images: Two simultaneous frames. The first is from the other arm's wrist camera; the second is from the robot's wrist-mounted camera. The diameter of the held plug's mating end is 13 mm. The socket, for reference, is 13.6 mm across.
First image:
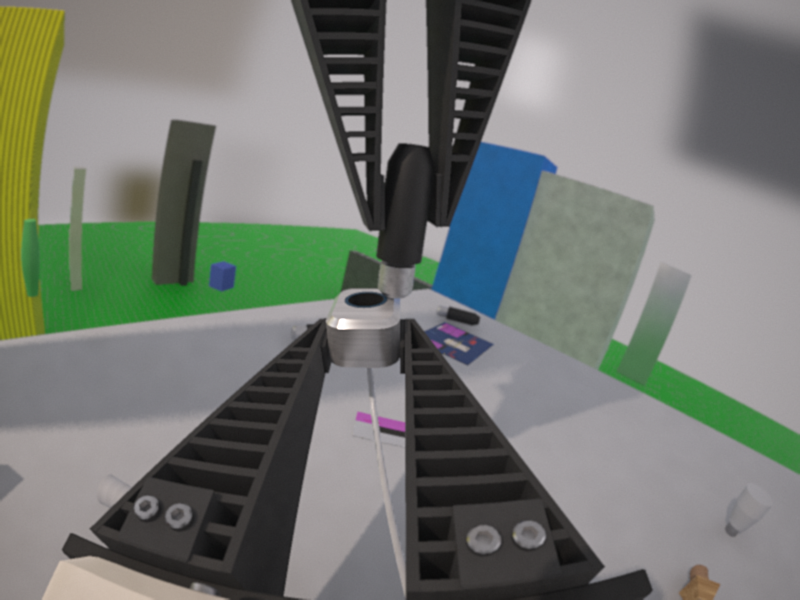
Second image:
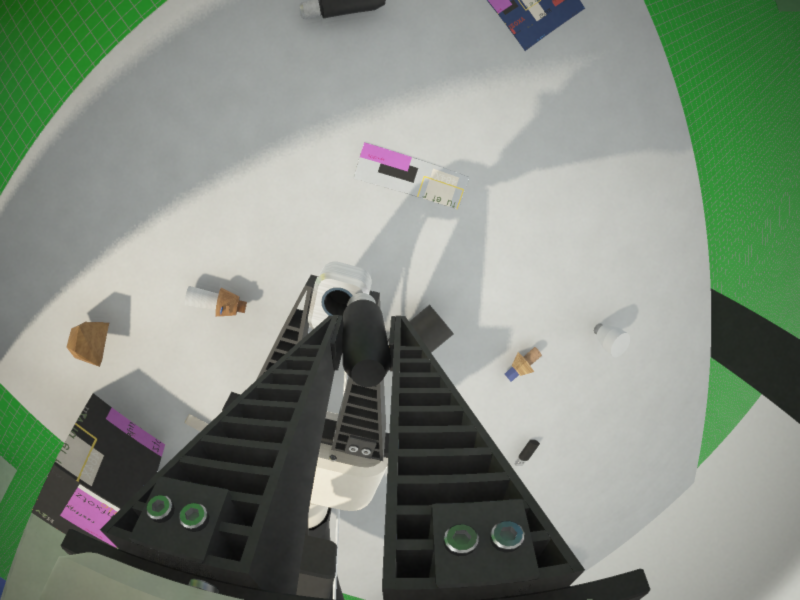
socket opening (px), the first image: [365, 299]
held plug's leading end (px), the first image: [394, 294]
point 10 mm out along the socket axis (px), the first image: [364, 274]
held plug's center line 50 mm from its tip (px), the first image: [411, 161]
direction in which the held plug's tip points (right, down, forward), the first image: [-0.13, 0.93, 0.34]
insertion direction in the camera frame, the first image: [0.00, 0.92, 0.40]
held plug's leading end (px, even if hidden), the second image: [361, 304]
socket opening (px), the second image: [338, 303]
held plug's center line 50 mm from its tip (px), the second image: [367, 364]
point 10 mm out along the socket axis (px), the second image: [334, 313]
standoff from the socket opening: 0.8 mm
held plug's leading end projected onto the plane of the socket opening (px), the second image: [361, 303]
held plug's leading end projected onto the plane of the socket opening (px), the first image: [394, 296]

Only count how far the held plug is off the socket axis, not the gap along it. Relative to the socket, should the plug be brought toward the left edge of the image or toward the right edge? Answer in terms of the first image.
It should be brought toward the left edge.

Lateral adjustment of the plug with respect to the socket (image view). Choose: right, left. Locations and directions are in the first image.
Left

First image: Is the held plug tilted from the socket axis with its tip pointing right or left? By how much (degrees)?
left, 8°

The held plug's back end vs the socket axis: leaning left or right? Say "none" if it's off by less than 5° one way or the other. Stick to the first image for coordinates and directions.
right

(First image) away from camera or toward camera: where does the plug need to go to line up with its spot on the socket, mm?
toward camera, 2.3 mm

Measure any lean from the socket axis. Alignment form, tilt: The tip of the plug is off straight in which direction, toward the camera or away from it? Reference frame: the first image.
The tip is off straight by 3° toward the camera.

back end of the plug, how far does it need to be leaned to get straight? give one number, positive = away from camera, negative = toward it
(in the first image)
-3°
